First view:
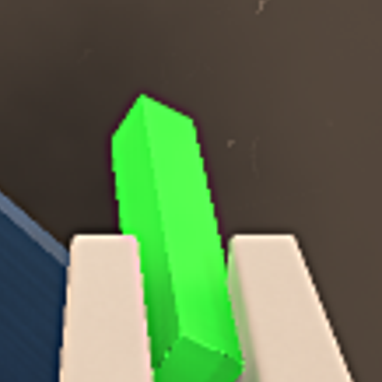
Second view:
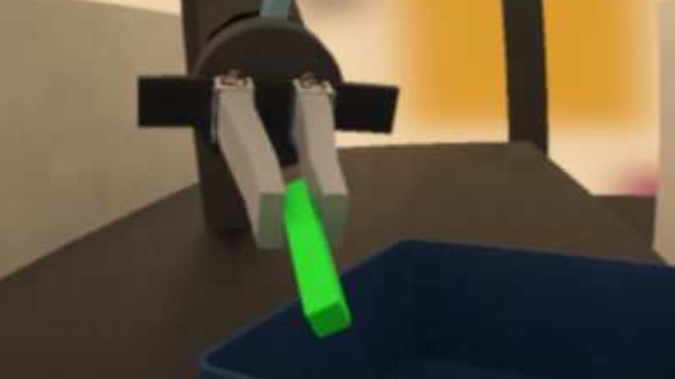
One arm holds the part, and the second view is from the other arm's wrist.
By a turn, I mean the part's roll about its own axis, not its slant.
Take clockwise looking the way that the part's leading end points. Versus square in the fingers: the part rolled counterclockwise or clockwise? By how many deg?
clockwise, 28.8 degrees

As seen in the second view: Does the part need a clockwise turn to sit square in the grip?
yes

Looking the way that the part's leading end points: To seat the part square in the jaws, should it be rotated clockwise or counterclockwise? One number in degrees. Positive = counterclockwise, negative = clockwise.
28.8

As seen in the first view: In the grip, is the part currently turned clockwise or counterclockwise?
clockwise
